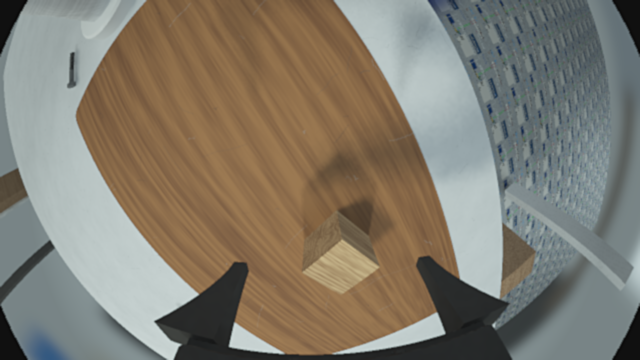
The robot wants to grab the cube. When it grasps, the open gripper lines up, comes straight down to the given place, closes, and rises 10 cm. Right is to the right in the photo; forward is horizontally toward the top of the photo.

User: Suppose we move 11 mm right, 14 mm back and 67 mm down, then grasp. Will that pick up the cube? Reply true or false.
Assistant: false
